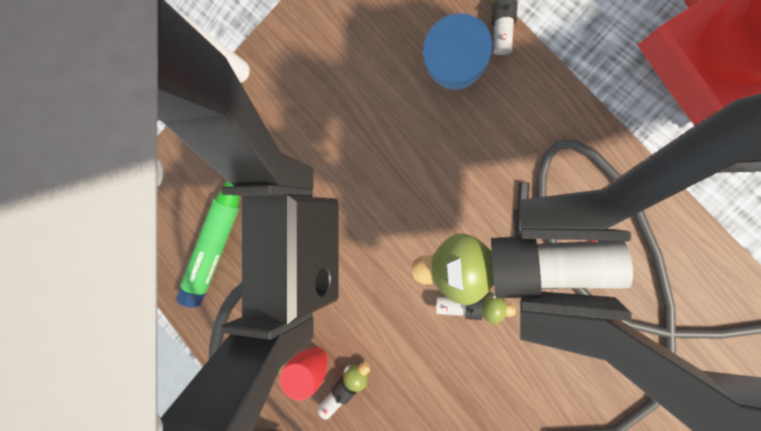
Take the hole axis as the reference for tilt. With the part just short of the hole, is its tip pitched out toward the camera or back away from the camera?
Out toward the camera
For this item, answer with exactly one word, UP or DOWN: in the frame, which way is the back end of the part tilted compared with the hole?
UP
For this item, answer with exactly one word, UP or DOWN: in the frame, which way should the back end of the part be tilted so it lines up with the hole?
DOWN
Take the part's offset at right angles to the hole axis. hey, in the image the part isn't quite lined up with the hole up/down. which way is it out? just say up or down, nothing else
up
